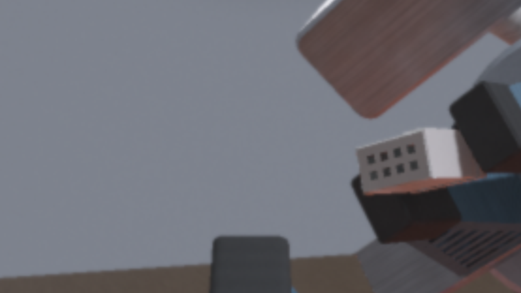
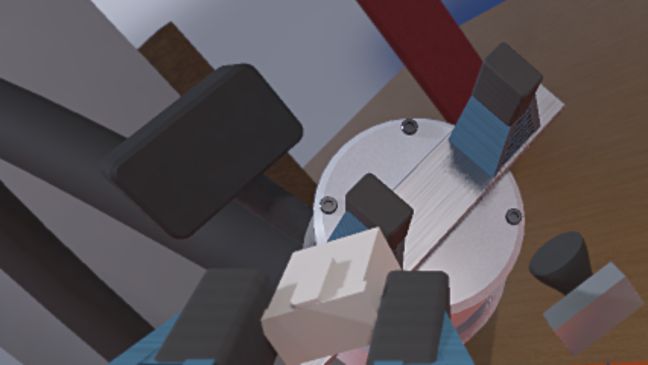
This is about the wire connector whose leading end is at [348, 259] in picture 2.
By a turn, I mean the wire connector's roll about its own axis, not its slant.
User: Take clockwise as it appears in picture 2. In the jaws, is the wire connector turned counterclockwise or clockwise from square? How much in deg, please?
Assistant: 20° counterclockwise
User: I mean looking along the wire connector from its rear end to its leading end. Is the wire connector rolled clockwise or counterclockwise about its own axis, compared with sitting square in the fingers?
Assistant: Counterclockwise
